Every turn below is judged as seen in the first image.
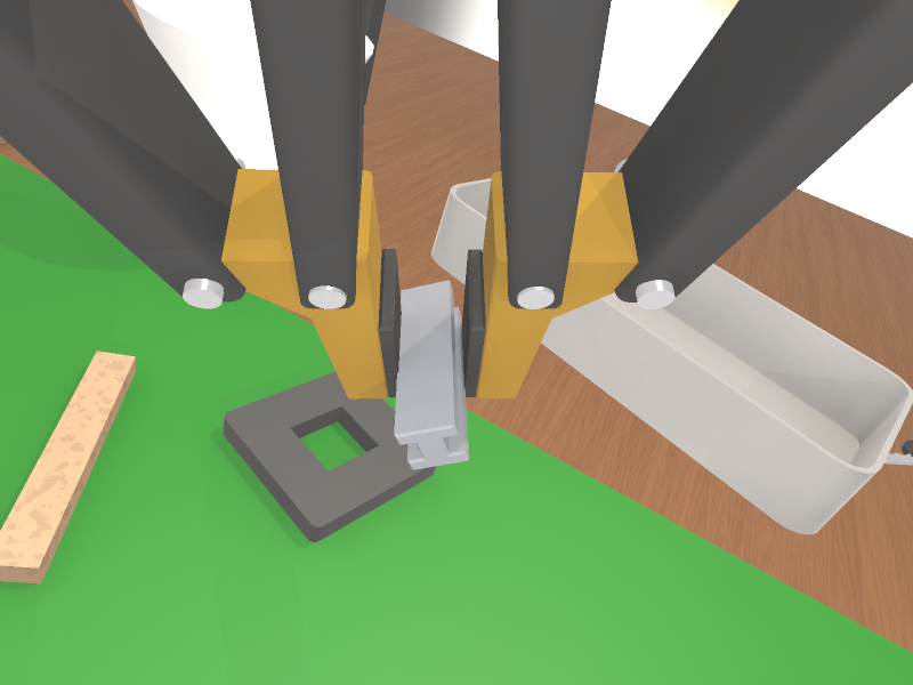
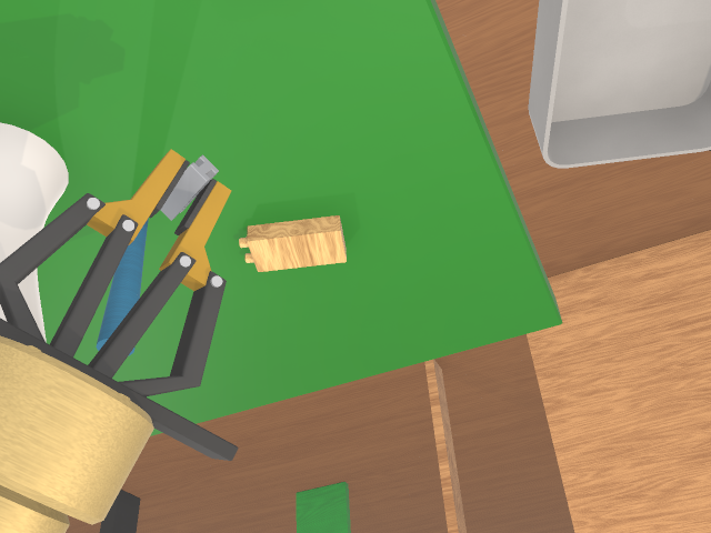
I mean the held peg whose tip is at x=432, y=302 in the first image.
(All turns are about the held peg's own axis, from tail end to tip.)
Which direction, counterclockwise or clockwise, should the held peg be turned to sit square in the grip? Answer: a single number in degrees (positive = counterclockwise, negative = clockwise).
-15.4
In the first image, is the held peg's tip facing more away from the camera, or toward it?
away
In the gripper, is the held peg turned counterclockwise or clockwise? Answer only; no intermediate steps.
counterclockwise
